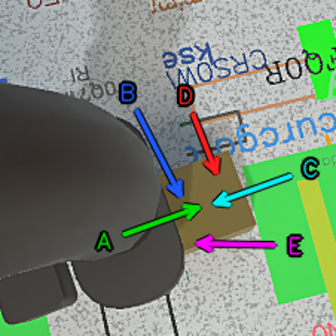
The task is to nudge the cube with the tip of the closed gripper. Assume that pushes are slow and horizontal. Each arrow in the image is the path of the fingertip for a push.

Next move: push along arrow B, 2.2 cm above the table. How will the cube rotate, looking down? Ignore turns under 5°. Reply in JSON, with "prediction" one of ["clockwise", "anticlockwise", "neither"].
{"prediction": "anticlockwise"}
